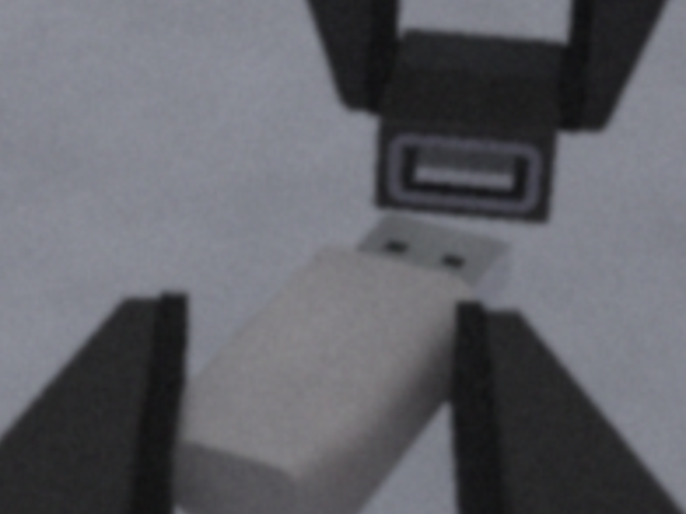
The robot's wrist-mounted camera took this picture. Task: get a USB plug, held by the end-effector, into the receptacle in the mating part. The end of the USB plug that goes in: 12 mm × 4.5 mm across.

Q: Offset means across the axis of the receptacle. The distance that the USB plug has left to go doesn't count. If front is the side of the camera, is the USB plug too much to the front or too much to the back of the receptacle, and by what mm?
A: Too much to the front, 5.1 mm.
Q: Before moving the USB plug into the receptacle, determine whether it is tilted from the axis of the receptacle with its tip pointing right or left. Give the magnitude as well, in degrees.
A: Right, 17 deg
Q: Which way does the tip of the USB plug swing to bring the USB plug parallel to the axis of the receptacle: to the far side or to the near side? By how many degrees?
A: Far side, 3 deg
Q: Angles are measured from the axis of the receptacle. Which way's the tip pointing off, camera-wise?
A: Toward the camera.
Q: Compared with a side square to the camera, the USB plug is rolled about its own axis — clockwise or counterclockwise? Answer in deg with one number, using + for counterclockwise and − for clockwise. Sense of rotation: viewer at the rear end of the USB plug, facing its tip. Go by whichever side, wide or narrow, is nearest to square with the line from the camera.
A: +32
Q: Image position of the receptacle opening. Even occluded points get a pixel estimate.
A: [463, 173]
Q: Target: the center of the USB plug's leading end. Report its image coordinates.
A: [448, 248]
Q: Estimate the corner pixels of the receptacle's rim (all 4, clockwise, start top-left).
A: [401, 143], [530, 155], [526, 202], [398, 190]
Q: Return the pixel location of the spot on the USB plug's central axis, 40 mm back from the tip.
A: [244, 481]
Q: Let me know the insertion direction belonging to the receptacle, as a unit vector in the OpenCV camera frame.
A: [0.13, -0.47, 0.87]
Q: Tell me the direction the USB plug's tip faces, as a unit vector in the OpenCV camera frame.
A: [0.42, -0.43, 0.80]
